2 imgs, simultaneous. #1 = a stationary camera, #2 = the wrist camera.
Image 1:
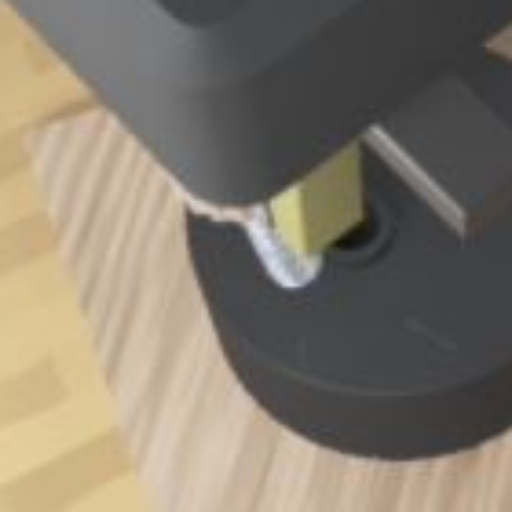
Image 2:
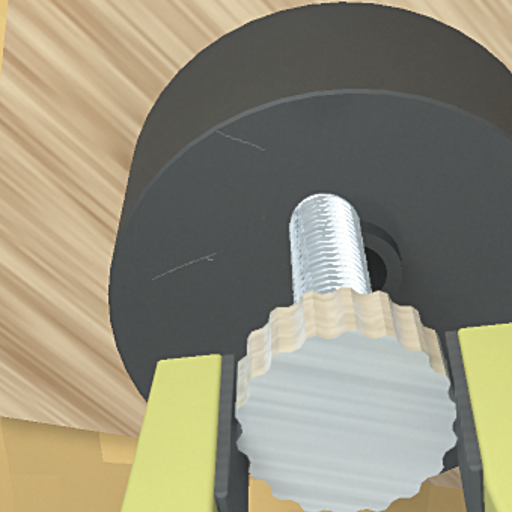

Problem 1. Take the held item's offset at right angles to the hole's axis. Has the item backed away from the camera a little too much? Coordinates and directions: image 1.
No

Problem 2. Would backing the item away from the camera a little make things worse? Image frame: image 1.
No

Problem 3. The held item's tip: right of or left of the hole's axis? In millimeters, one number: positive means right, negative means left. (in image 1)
-11

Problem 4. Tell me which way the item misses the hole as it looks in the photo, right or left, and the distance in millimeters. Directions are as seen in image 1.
Left, 11 millimeters

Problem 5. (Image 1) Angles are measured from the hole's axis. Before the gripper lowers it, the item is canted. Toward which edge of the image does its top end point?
Left

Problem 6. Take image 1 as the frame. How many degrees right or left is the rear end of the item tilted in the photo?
6° left.
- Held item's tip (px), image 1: (295, 262)
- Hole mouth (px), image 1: (350, 224)
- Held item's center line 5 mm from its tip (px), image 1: (289, 250)
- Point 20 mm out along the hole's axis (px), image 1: (340, 171)
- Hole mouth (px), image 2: (352, 274)
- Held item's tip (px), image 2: (324, 223)
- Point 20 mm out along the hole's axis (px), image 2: (358, 352)
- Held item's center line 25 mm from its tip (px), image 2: (334, 309)
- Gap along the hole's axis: 8 mm
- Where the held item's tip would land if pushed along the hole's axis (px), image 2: (322, 196)
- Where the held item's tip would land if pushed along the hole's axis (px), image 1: (300, 281)

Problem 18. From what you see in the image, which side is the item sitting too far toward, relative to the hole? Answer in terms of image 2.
The left

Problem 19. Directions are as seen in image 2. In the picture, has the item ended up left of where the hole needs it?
Yes
